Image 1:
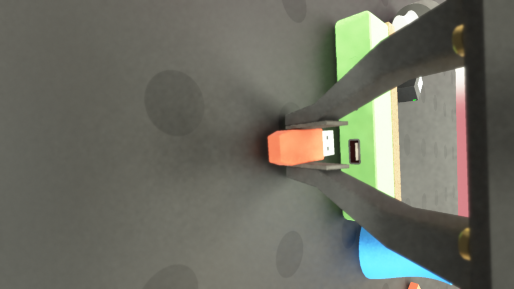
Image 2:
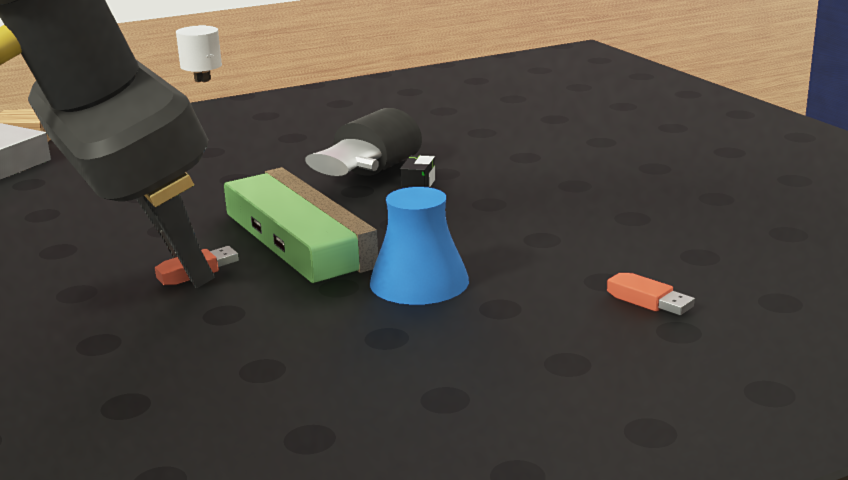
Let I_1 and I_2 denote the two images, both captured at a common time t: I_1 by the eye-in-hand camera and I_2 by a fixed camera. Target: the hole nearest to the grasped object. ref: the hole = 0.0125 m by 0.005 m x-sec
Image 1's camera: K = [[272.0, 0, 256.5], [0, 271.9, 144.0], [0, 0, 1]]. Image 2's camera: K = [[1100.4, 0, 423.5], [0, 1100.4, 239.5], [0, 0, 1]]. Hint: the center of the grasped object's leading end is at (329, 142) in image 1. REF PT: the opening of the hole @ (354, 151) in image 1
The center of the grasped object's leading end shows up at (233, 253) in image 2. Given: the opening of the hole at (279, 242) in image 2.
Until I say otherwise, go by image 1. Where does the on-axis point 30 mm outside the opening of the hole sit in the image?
(326, 155)
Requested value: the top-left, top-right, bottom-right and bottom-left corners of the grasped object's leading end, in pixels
(325, 130), (333, 130), (334, 154), (326, 154)
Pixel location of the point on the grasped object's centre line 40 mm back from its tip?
(275, 148)
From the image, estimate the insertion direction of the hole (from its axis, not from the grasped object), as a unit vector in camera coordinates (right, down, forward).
[0.69, -0.05, 0.72]
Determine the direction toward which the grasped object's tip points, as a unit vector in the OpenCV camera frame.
[0.72, -0.07, 0.69]
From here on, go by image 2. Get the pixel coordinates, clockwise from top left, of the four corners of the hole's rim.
(273, 234), (283, 242), (284, 251), (274, 243)
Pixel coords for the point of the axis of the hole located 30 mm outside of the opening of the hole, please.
(225, 256)
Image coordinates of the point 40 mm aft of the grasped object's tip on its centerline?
(161, 275)
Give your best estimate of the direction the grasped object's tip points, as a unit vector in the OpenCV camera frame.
[0.84, -0.28, 0.47]
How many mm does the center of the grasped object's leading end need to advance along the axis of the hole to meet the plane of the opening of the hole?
23.1 mm
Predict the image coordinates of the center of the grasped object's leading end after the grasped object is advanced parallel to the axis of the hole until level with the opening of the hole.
(274, 242)
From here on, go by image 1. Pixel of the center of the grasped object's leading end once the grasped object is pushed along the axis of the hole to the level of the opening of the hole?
(350, 140)
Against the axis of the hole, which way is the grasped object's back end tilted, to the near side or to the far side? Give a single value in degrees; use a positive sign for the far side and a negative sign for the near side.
2.2
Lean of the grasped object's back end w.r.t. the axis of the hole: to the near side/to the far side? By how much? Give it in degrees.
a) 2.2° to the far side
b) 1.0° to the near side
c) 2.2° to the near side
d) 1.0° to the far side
a
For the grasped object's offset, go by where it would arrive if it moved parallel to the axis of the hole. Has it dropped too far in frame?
No
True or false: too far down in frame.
False
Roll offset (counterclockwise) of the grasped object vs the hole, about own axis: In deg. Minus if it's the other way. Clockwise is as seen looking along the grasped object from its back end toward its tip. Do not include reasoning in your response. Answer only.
0.1
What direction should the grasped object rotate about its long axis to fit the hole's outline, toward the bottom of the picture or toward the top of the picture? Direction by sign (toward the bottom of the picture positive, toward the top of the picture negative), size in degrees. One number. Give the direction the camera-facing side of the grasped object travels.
0.1
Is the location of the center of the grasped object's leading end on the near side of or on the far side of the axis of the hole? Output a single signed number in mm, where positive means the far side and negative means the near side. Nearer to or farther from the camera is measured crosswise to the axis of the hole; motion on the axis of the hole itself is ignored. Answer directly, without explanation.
1.4
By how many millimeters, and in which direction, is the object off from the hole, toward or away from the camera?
1.4 mm away from the camera
